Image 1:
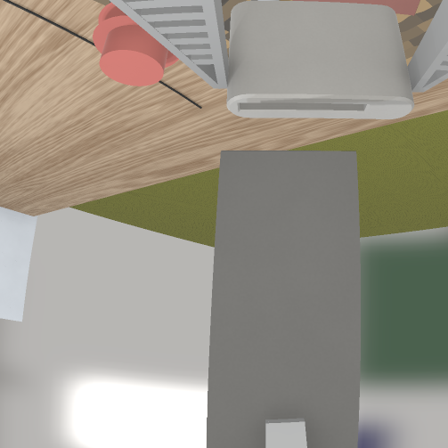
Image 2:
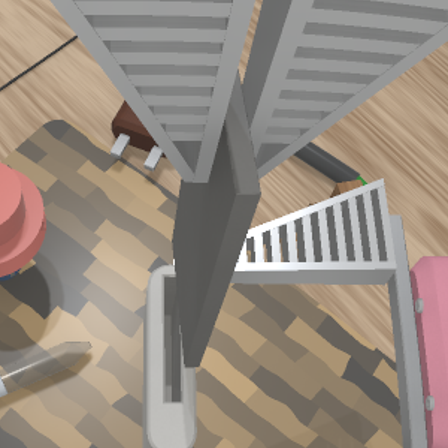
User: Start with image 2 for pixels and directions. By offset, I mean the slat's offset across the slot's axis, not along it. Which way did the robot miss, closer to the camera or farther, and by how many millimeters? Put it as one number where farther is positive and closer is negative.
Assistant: +6.2 mm
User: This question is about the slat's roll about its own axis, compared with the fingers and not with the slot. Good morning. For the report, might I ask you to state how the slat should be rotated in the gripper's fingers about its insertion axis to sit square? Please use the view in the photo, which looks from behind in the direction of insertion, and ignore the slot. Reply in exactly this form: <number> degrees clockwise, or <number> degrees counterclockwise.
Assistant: 3 degrees clockwise
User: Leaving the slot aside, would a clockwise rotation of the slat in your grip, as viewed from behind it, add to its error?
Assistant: No
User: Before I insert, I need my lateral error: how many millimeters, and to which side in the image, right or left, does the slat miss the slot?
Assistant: 1.1 mm, right
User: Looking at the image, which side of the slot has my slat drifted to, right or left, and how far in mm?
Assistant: Right, 1.1 mm
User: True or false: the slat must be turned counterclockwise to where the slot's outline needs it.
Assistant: False
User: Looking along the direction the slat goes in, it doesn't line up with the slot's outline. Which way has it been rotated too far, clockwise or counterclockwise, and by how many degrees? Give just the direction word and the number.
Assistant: counterclockwise 4
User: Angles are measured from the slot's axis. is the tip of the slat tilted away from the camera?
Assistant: no
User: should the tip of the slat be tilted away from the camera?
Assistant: yes
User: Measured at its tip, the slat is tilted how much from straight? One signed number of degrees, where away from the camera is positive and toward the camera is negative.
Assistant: -2°
